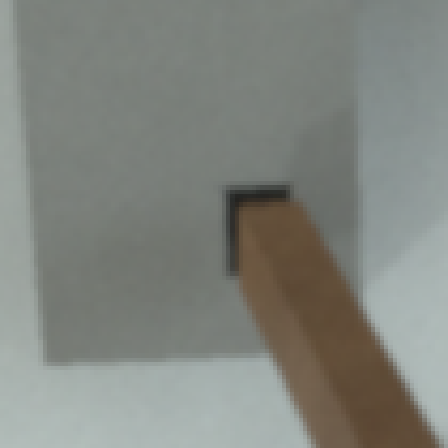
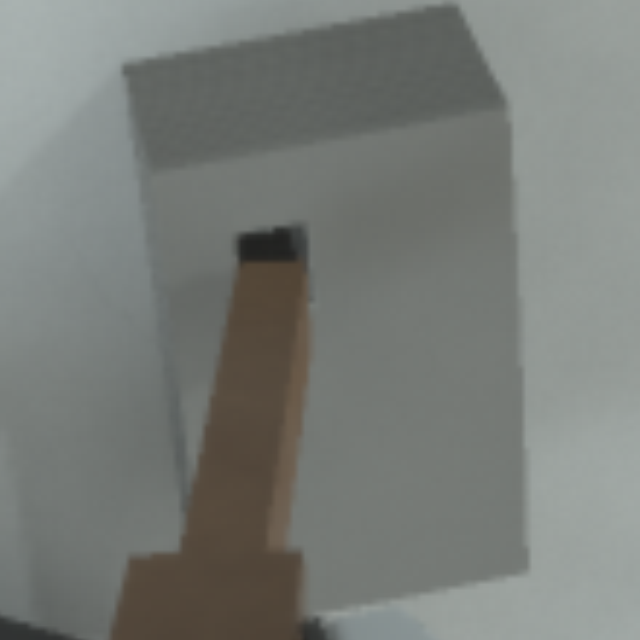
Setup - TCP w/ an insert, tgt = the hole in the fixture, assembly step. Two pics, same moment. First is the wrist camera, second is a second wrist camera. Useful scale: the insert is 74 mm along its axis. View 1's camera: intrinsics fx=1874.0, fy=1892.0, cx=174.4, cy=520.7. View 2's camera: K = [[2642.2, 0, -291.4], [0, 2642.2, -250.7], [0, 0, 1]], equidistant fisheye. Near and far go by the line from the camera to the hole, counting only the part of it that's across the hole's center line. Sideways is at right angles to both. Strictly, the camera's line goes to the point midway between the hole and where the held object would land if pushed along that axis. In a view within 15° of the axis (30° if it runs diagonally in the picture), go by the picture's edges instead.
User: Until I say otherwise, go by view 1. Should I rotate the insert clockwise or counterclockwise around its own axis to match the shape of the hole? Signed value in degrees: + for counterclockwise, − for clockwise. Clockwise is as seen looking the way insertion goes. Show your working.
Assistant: Across its tip, its midline runs from (238, 247) to (299, 241)
Matched to the hole, that would run from (238, 248) to (299, 240)
So it's rolled about 2° clockwise
So: 2

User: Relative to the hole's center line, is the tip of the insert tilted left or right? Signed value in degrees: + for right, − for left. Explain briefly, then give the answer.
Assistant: Tip at (269, 244)
30 mm back along its center line: (361, 420)
If it were straight, that would be at (271, 340)
The difference has a component of 92.2 px right
At about 13.84 px/mm, that's 92.2 / 13.84 = 6.7 mm
Its rear end leans asin(6.7 / 30) = 13° that way, so its tip points left
So: -13

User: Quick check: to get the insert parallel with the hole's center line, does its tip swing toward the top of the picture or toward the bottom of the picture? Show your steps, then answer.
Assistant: Tip at (269, 244)
30 mm back along its center line: (361, 420)
If it were straight, that would be at (271, 340)
The difference has a component of 85.2 px toward the bottom of the picture
At about 13.37 px/mm, that's 85.2 / 13.37 = 6.4 mm
Its rear end leans asin(6.4 / 30) = 12° that way, so its tip points toward the top of the picture
So: down

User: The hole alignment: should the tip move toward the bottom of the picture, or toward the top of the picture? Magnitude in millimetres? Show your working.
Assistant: Tip at (269, 244), hole at (259, 231)
Gap along the axis ≈ 4.8 mm
Pushed straight in, it lands at (268, 231)
Its miss has a component of 0.0 px toward the bottom of the picture
Scale that way ≈ 11.22 px/mm
Offset = 0.0 / 11.22 = 0.0 mm
So: 0.0 mm
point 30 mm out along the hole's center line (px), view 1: (259, 322)
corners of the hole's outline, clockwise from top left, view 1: (224, 188), (290, 185), (293, 274), (228, 277)
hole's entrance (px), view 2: (275, 271)
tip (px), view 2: (274, 305)
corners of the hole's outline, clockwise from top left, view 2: (235, 237), (306, 224), (313, 304), (244, 317)
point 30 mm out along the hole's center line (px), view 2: (346, 498)
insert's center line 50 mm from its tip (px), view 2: (224, 612)
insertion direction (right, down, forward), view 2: [0.01, -0.37, 0.93]
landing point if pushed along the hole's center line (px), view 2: (264, 272)
